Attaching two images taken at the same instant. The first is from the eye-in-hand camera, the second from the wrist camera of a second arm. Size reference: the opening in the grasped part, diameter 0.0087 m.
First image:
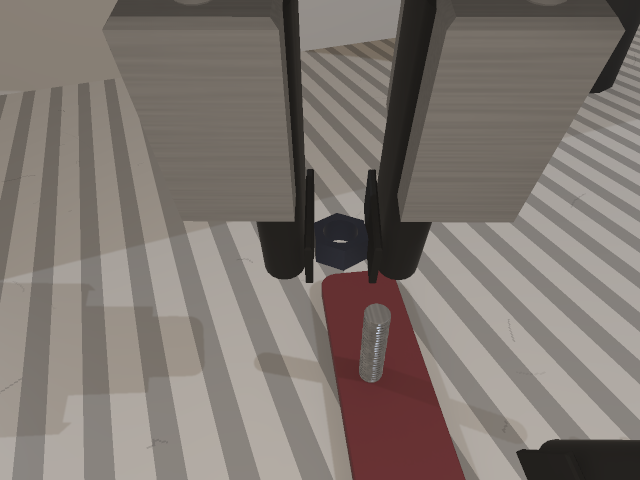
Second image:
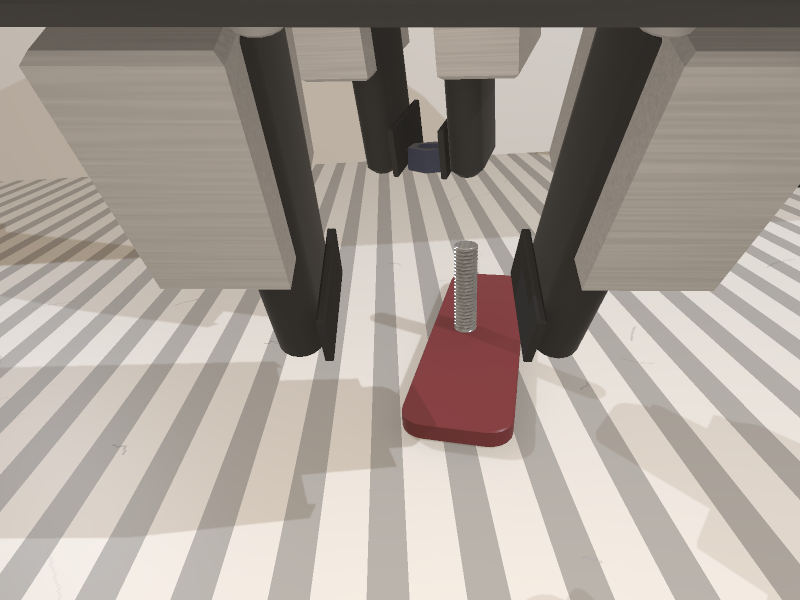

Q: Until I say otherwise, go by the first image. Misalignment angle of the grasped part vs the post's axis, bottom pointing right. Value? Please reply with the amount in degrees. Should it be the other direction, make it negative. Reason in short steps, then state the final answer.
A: Bottom at [339, 251]
10 mm back along its center line: [341, 220]
If it were straight, that would be at [340, 220]
The difference has a component of 0.7 px right
At about 4.13 px/mm, that's 0.7 / 4.13 = 0.2 mm
Its top leans asin(0.2 / 10) = 1° that way, so its bottom points left
Answer: -1

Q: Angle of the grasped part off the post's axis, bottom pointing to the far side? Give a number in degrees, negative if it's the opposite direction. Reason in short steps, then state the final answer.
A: Bottom at [339, 251]
10 mm back along its center line: [341, 220]
If it were straight, that would be at [340, 220]
The difference has a component of 0.0 px to the near side
At about 2.58 px/mm, that's 0.0 / 2.58 = 0.0 mm
Its top leans asin(0.0 / 10) = 0° that way
Answer: 0

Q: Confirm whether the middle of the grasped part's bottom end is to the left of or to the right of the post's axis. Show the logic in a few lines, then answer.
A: Bottom at [339, 251], post at [377, 313]
Gap along the axis ≈ 24.1 mm
Pushed straight on, it lands at [337, 312]
Its miss has a component of 39.9 px left
Scale that way ≈ 3.44 px/mm
Offset = 39.9 / 3.44 = 11.6 mm
Answer: Left

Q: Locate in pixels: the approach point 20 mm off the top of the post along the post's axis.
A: [383, 263]

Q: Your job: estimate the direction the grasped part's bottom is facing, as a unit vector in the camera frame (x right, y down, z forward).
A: [-0.01, 0.75, 0.66]

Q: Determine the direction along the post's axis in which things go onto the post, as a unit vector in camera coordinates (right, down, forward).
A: [0.01, 0.75, 0.66]

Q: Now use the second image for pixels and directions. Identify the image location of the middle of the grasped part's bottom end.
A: [431, 168]

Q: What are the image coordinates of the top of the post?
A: [466, 244]

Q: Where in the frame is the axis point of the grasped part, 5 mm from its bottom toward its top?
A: [430, 151]

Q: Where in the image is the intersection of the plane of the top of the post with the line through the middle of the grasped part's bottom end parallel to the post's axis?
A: [432, 241]

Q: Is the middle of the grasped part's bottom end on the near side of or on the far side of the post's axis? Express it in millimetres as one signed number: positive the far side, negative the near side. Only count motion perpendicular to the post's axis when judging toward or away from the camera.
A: 3.8

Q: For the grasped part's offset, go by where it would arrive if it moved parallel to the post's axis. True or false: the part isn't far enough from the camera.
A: False
